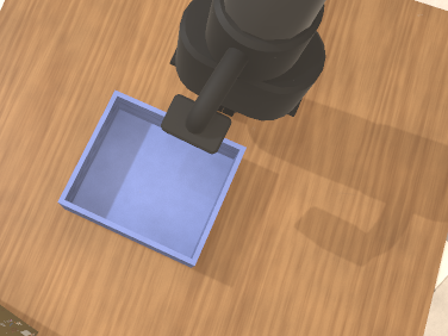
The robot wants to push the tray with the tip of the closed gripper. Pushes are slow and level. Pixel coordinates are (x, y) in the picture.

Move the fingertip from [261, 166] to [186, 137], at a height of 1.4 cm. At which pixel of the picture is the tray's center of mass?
[153, 180]

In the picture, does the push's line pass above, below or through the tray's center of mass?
Above it

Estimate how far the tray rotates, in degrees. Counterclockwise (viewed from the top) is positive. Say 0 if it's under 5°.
30
